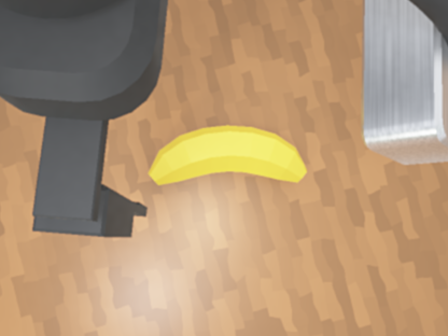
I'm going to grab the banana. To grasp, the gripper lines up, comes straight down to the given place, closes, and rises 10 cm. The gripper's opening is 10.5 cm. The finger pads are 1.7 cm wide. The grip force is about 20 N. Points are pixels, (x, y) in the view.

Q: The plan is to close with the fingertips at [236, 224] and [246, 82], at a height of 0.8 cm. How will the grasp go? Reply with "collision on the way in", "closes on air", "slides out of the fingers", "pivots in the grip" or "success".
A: success
